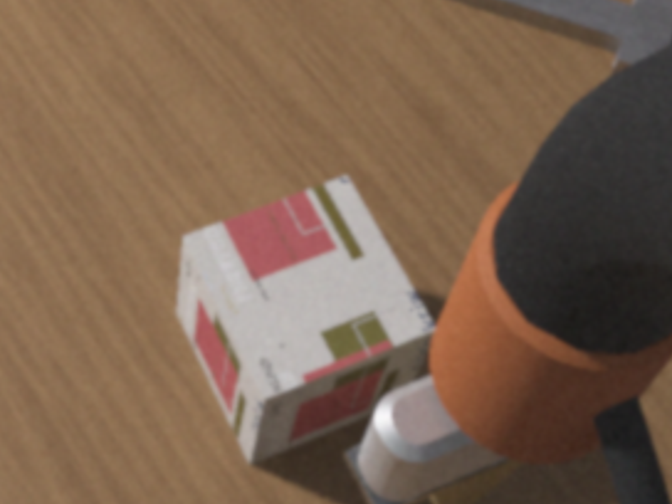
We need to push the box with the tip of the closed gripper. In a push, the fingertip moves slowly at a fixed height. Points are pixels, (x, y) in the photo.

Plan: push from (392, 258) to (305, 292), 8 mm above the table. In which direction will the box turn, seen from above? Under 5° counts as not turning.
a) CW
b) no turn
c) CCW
c

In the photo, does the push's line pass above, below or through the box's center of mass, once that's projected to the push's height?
Above it

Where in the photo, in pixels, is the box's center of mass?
(298, 320)

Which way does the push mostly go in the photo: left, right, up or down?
left
